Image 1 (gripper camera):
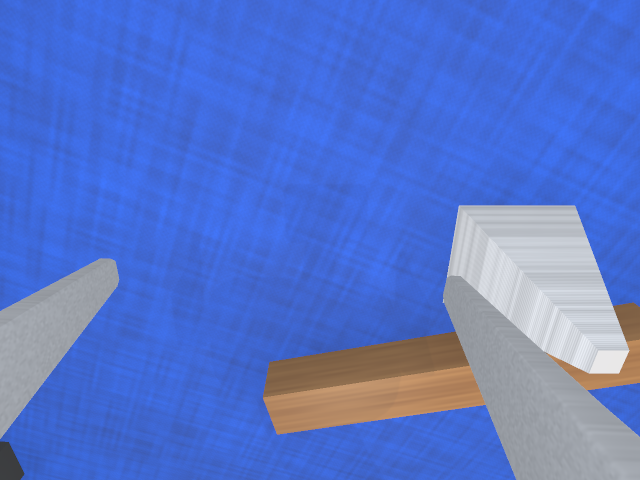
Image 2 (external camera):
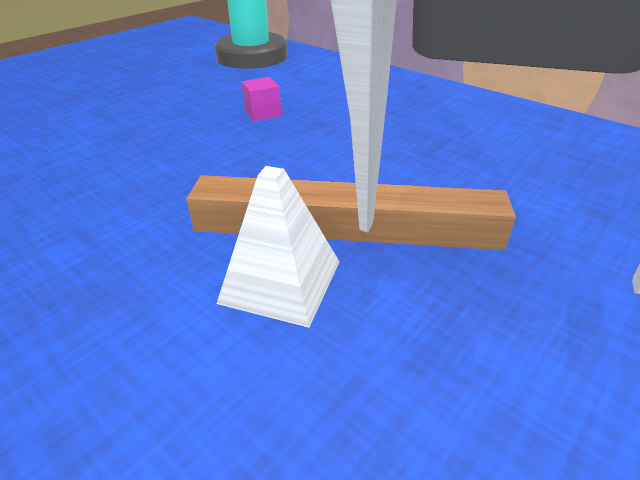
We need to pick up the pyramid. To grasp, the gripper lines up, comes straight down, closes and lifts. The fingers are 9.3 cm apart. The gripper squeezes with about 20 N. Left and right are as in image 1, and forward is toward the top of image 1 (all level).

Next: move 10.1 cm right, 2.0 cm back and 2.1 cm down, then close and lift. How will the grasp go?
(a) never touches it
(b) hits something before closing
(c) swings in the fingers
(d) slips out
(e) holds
e

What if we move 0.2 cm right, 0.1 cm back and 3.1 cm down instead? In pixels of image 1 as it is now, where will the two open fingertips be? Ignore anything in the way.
(168, 228) and (424, 241)
